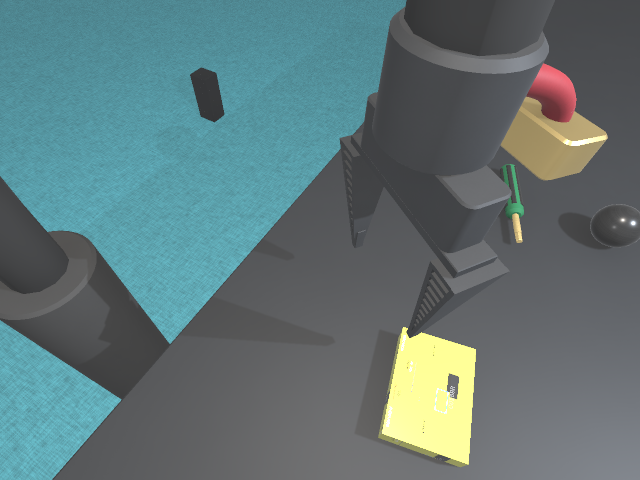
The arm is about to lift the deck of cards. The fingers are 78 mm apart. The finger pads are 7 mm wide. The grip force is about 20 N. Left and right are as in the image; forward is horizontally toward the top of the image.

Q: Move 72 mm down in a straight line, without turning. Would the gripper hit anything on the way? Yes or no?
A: Yes
